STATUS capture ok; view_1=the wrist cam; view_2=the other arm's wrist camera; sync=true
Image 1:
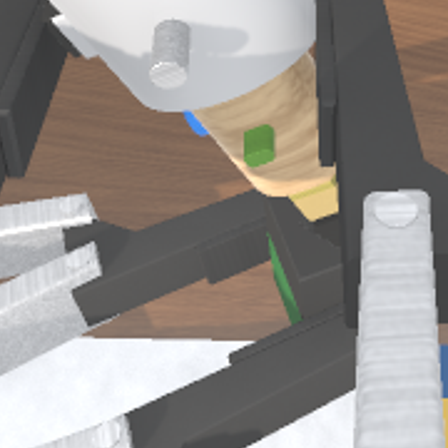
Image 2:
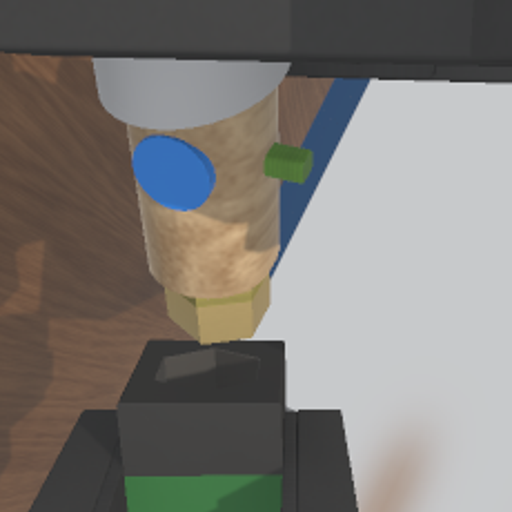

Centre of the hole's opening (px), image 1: (345, 208)
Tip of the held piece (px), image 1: (328, 184)
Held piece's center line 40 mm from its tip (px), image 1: (222, 44)
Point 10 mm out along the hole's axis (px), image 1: (343, 170)
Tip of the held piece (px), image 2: (220, 313)
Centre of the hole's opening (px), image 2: (209, 368)
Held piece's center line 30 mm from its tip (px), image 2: (205, 130)
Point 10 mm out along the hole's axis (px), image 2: (205, 309)
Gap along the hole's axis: 10.7 mm
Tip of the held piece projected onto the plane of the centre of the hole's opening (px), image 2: (223, 377)
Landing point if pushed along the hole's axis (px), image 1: (331, 225)

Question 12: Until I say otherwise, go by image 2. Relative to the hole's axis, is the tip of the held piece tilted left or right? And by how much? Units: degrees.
Right, 2 deg

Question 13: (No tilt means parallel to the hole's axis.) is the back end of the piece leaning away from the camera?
no

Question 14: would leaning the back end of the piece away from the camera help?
yes

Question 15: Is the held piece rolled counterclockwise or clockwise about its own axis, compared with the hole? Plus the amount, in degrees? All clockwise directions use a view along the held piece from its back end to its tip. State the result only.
Clockwise, 17 deg

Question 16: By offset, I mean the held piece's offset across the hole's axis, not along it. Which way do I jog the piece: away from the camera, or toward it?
away

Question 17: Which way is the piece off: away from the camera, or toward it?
toward

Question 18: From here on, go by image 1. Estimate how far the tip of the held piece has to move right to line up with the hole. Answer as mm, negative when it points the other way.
2.8
